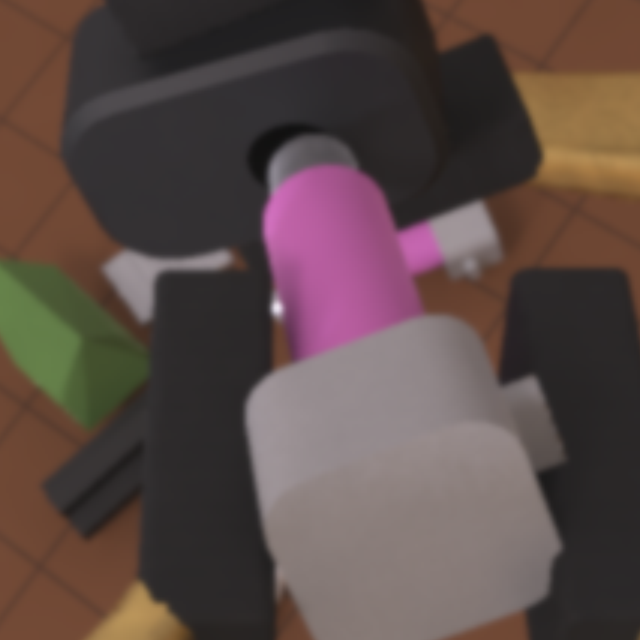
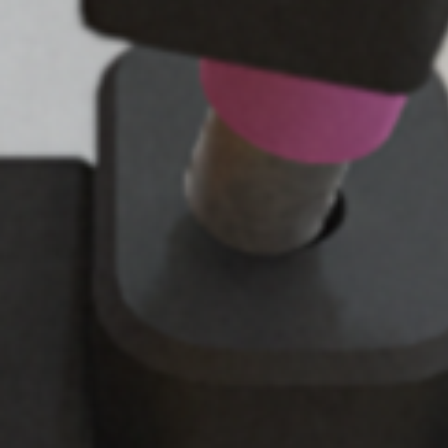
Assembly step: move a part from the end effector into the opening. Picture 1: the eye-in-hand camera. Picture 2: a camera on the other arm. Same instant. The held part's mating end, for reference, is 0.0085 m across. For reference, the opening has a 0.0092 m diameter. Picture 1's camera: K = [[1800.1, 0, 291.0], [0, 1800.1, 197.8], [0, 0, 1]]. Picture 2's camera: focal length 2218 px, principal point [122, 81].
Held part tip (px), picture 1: [312, 172]
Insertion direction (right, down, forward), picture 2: [0.00, 0.83, 0.56]
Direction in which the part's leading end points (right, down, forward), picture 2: [-0.22, 0.69, 0.69]
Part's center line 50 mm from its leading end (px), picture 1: [401, 491]
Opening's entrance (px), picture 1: [294, 159]
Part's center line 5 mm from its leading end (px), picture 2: [275, 143]
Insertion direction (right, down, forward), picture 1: [-0.01, -0.69, 0.73]
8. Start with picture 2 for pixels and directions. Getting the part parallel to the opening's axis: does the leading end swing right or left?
Right
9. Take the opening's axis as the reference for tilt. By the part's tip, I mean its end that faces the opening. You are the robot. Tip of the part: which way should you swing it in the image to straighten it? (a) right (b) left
a
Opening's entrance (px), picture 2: [269, 204]
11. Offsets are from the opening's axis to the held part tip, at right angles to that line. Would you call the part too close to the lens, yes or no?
Yes
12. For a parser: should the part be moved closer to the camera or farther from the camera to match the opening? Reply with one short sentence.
It should be moved farther from the camera.
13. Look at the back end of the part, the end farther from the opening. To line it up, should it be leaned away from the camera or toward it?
Away
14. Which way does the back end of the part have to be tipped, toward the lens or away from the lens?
Away from the lens
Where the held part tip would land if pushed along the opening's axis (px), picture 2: [252, 218]
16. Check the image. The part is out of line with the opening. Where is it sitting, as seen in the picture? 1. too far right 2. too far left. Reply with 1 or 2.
2
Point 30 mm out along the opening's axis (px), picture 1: [300, 400]
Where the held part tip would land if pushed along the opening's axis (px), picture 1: [312, 163]
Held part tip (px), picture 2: [252, 201]
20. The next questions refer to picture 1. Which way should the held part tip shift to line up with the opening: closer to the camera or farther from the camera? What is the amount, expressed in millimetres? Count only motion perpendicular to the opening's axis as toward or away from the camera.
Closer, 0.6 mm
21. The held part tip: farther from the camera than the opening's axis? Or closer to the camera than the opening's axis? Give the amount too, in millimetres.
Farther, 0.6 mm
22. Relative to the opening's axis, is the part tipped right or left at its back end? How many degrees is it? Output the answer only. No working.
Right, 6 degrees
